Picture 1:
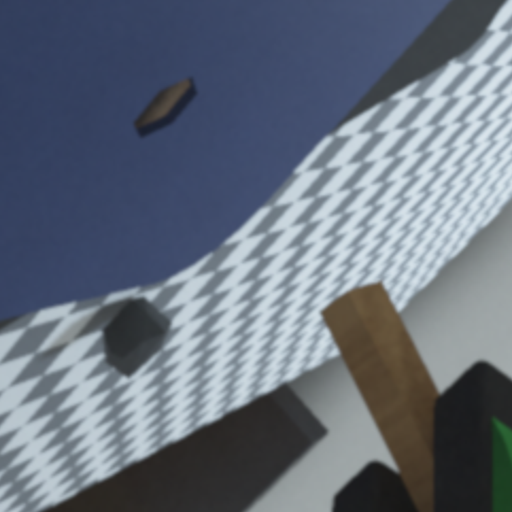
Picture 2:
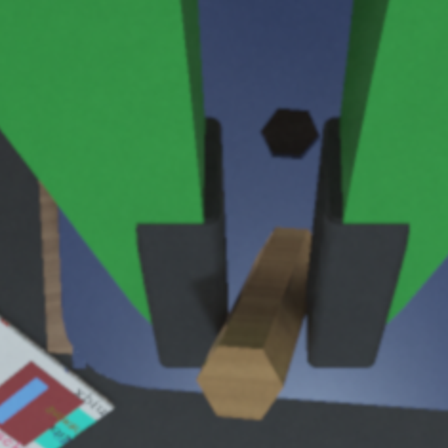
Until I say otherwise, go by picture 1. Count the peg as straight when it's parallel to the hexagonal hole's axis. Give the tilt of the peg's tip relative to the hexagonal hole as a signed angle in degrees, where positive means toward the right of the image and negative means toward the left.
+14°
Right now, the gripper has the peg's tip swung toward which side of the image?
Right
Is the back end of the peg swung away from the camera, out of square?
No
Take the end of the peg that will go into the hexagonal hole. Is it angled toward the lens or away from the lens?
Away from the lens
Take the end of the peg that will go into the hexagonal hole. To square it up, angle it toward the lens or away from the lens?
Toward the lens
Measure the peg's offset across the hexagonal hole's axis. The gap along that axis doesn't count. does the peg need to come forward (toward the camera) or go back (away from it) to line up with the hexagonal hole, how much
forward, 4.3 mm
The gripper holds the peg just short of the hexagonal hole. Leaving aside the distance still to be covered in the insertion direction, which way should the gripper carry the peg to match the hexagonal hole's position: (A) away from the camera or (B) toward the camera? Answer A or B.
B
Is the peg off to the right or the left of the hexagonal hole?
It's off to the right.
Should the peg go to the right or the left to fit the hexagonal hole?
It should go to the left.
